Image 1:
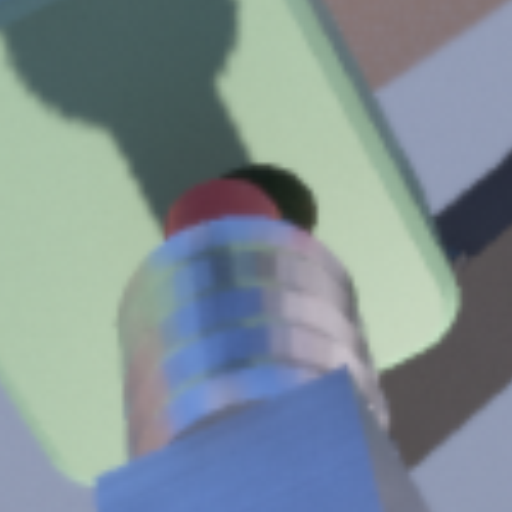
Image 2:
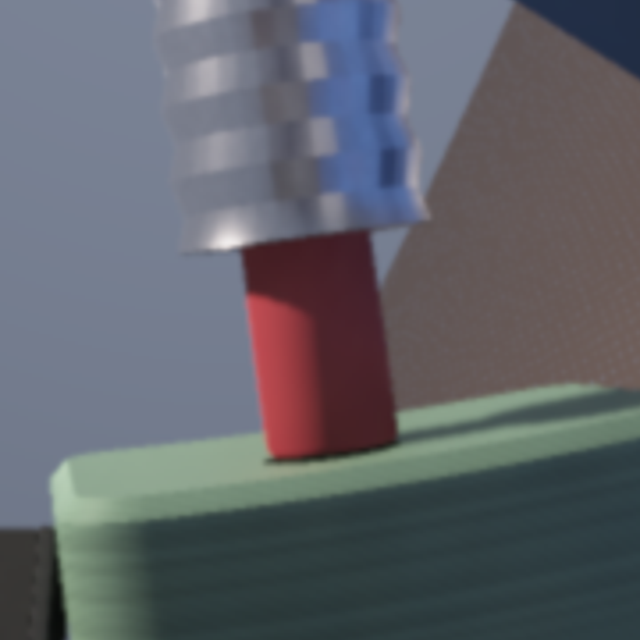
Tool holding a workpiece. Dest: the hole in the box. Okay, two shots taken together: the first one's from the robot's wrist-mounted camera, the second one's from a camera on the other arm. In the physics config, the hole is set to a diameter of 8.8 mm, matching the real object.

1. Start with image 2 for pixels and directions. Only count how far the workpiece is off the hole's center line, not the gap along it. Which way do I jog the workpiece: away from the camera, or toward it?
toward

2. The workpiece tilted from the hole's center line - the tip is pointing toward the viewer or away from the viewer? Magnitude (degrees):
0.0°

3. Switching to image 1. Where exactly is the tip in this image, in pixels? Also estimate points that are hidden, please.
(222, 227)

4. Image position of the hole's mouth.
(258, 217)

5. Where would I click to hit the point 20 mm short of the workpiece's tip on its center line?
(246, 370)

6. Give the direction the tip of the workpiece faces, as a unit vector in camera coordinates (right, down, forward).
[-0.05, -0.27, 0.96]

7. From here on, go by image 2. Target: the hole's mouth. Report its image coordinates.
(332, 453)

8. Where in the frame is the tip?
(333, 446)

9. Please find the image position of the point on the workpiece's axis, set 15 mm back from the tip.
(303, 222)

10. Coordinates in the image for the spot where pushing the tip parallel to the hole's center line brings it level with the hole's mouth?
(334, 448)

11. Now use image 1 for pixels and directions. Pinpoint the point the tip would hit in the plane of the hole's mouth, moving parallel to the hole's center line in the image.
(221, 226)
